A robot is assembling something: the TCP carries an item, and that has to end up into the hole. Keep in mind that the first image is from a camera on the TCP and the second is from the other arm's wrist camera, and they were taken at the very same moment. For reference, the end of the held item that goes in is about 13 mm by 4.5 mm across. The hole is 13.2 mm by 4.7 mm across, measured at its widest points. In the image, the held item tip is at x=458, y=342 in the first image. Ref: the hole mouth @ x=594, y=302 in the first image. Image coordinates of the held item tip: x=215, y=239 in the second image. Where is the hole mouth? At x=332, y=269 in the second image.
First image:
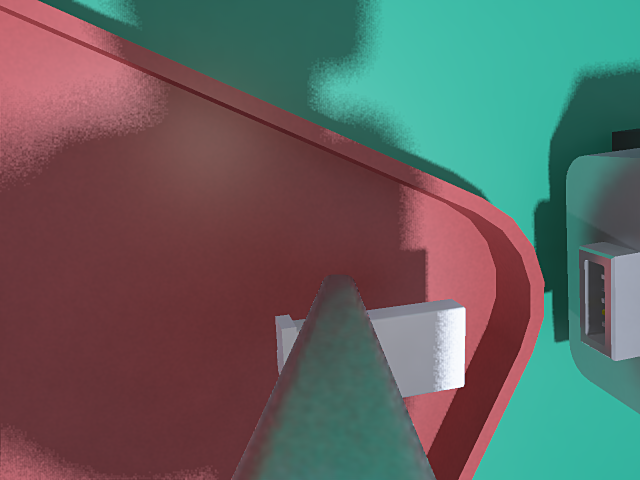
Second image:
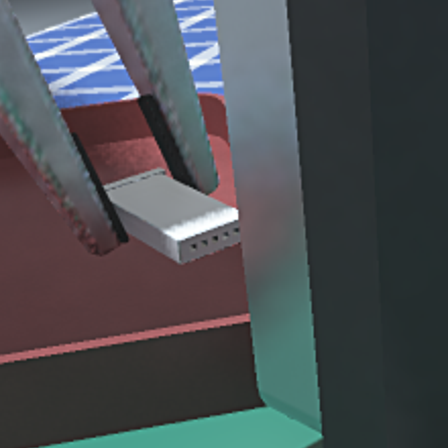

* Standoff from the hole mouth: 23 mm
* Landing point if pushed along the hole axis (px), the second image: x=319, y=274
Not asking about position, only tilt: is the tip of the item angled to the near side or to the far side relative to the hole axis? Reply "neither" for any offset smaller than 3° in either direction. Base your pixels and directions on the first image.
Far side
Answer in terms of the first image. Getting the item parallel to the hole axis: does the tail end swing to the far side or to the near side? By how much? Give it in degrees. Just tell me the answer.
6° to the far side
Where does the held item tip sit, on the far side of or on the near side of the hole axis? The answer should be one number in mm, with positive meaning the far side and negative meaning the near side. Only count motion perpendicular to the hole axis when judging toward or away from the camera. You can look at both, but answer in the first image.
+1
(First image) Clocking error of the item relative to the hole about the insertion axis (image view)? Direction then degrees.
CW 2 deg
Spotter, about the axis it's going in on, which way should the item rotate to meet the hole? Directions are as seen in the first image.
Counterclockwise
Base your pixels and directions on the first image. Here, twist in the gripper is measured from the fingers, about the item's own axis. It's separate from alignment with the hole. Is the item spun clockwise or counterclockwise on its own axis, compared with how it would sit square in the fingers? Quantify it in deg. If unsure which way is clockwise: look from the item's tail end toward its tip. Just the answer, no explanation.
11° counterclockwise
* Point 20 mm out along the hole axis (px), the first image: x=477, y=324
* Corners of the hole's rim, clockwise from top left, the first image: x=584, y=259, x=604, y=266, x=605, y=346, x=585, y=335
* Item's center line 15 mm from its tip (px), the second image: x=164, y=212
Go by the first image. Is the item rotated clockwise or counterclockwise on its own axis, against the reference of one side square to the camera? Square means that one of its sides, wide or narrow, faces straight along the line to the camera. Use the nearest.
Clockwise
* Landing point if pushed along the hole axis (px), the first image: x=595, y=316
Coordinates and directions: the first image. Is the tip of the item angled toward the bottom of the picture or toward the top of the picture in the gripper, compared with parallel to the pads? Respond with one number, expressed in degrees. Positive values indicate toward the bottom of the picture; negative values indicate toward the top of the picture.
0
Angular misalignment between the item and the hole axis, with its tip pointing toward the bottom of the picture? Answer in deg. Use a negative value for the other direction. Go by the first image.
+2
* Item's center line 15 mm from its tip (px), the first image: x=366, y=357
